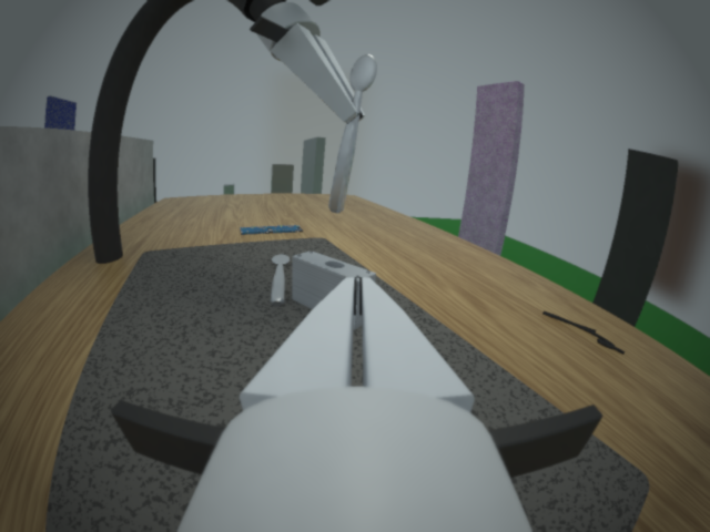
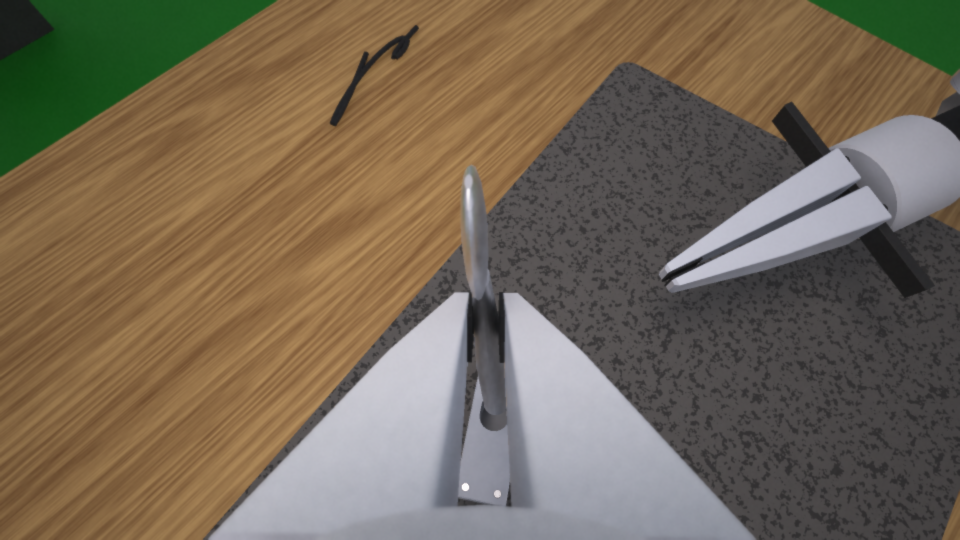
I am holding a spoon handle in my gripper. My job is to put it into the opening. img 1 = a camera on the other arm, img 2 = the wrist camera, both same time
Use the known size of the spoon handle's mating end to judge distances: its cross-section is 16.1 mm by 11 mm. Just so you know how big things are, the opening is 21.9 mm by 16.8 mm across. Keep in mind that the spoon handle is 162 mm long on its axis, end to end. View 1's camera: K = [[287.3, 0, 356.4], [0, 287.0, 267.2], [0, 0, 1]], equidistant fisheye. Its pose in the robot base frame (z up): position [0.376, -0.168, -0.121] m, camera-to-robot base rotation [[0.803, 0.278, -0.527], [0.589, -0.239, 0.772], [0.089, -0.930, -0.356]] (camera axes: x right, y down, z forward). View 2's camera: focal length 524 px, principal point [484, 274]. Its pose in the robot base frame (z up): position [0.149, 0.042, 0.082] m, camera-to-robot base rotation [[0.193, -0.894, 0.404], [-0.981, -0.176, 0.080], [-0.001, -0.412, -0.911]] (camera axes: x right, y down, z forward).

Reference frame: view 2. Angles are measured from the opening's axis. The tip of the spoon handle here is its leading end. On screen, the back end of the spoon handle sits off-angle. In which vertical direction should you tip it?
Down
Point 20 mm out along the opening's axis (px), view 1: [335, 245]
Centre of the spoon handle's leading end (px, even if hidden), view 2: [495, 400]
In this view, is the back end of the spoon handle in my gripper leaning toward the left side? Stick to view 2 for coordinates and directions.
Yes
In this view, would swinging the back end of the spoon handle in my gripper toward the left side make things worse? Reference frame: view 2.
Yes
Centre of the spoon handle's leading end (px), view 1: [335, 212]
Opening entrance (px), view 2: [495, 411]
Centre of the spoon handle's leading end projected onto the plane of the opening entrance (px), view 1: [331, 263]
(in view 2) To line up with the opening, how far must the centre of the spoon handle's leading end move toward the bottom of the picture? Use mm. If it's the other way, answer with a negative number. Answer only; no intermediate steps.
-4
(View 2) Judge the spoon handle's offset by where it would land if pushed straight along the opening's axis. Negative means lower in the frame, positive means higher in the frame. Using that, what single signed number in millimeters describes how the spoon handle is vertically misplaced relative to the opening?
-4 mm
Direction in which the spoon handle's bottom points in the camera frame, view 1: [-0.19, 0.92, 0.34]
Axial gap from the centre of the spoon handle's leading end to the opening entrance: 54 mm
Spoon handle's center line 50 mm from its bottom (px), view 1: [344, 161]
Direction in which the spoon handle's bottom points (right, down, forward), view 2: [0.06, 0.49, 0.87]
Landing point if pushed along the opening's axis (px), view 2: [494, 418]
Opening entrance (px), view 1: [334, 264]
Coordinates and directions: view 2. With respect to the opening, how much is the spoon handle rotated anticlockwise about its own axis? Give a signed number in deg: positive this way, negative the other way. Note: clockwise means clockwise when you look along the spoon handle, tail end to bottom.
11
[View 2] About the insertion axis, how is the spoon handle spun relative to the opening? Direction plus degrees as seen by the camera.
CCW 11°
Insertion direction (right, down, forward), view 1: [-0.09, 0.93, 0.36]
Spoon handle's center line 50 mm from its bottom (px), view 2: [491, 364]
